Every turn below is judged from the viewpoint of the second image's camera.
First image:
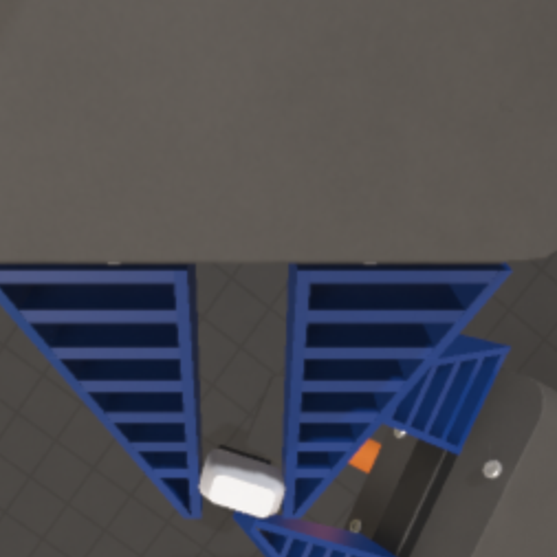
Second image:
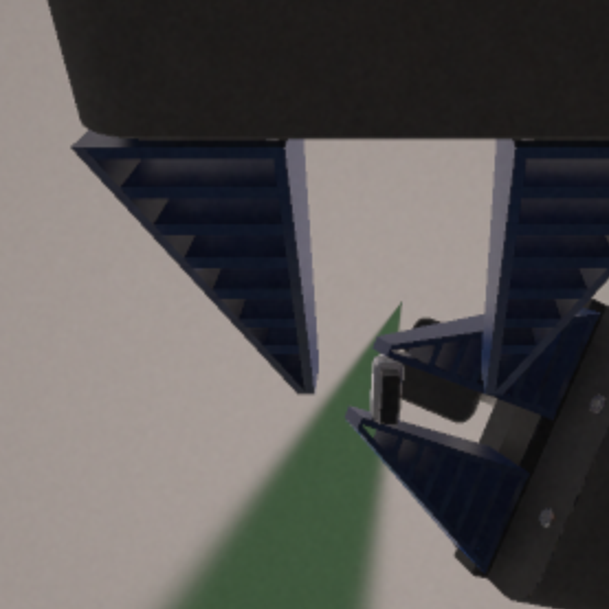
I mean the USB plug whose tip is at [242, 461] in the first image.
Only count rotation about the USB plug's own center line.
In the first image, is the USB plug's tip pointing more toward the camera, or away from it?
away
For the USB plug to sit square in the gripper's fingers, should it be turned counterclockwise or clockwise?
clockwise
